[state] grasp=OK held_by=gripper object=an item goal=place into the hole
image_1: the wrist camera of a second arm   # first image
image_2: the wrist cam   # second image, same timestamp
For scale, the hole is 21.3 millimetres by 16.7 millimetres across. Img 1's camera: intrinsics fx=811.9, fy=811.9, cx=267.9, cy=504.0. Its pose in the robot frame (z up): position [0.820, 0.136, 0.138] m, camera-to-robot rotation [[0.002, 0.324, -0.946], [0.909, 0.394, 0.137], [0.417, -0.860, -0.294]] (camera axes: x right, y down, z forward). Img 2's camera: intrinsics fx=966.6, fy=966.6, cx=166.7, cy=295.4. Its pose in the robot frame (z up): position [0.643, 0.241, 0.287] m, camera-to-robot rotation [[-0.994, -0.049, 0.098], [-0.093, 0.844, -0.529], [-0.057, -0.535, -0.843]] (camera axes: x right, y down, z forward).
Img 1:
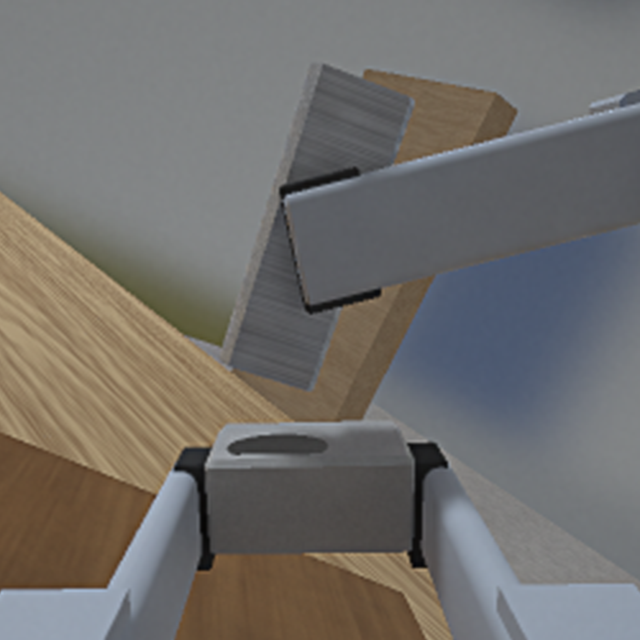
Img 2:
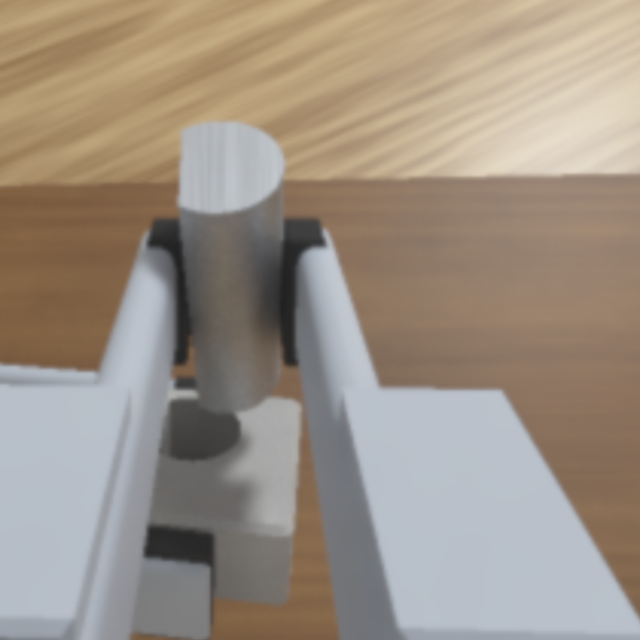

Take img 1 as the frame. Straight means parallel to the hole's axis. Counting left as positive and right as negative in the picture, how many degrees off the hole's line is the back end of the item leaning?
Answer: -20°

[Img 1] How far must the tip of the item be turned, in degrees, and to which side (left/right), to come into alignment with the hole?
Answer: 20 degrees, right

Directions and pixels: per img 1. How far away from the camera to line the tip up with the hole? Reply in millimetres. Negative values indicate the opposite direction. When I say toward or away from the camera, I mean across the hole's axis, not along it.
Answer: -7.4

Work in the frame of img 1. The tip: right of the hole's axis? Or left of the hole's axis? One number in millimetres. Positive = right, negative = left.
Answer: -1.8

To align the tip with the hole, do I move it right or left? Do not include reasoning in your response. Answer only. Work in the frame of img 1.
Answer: Right

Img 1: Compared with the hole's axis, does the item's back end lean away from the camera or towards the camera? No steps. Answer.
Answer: Towards

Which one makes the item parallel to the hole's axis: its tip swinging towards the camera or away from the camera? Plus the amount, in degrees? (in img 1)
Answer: 2 degrees towards

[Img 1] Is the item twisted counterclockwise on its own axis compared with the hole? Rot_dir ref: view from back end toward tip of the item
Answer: Yes

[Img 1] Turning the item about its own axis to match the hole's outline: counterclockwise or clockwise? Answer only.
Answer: Clockwise
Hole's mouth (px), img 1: [277, 446]
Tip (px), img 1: [266, 372]
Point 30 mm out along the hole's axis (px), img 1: [273, 298]
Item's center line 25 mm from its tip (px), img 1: [305, 255]
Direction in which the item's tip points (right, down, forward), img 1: [-0.31, 0.89, 0.34]
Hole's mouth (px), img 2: [191, 427]
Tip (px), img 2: [228, 369]
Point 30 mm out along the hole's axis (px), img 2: [191, 307]
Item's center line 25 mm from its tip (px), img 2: [224, 293]
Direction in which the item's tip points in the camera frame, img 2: [0.08, 0.63, 0.78]
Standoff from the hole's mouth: 14.2 mm
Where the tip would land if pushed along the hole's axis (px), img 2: [226, 424]
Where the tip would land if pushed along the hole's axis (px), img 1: [268, 438]

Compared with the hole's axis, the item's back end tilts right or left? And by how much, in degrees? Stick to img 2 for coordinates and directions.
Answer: 3 degrees left
